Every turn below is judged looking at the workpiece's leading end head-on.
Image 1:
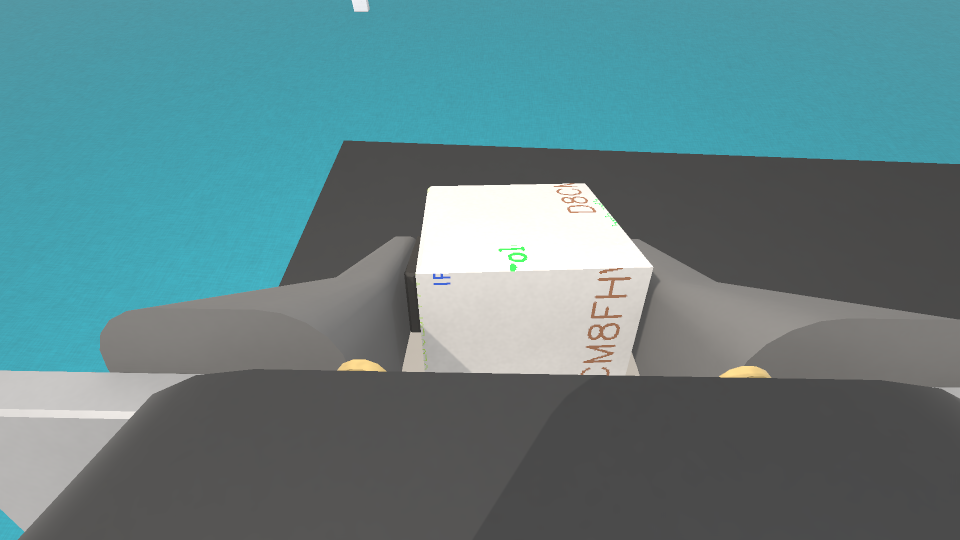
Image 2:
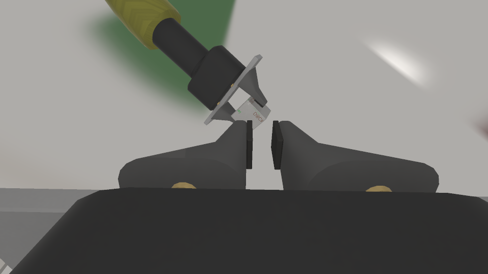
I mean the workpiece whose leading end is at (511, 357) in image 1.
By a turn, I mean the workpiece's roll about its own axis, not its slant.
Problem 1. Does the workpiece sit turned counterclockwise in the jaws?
no

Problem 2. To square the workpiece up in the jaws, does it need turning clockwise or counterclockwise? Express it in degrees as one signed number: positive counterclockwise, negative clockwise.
4.6
